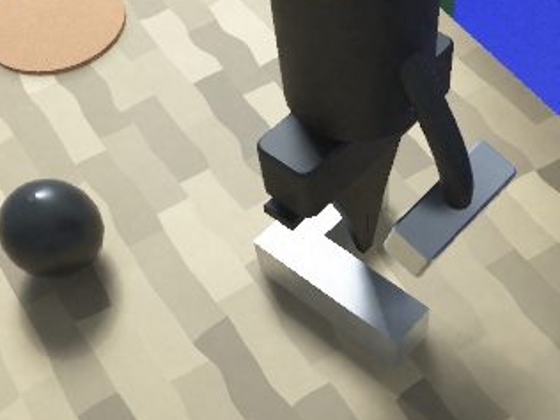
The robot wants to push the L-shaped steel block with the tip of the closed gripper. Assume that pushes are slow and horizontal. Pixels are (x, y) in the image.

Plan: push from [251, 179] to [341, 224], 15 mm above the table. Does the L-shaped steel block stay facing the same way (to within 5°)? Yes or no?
No
